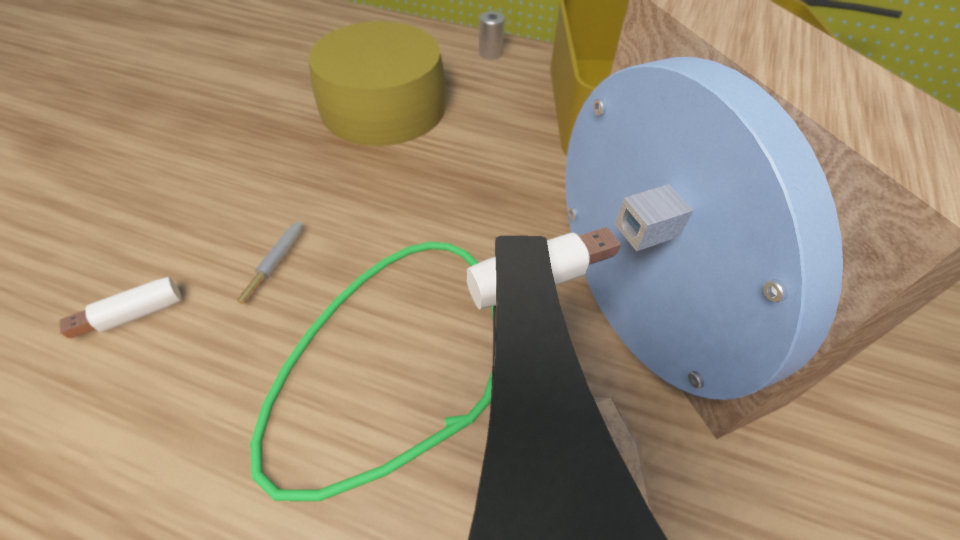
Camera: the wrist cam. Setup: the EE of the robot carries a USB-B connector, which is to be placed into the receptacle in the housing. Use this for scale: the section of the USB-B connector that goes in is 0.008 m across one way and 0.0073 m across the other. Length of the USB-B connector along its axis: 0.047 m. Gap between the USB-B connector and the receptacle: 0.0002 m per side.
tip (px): [611, 243]
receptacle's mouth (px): [630, 224]
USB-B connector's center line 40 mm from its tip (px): [495, 281]
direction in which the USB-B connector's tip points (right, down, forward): [0.92, -0.30, 0.25]
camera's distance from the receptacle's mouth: 16.4 cm
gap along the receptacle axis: 9.8 mm
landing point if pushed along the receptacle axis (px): [637, 234]
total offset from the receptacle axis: 4.4 mm
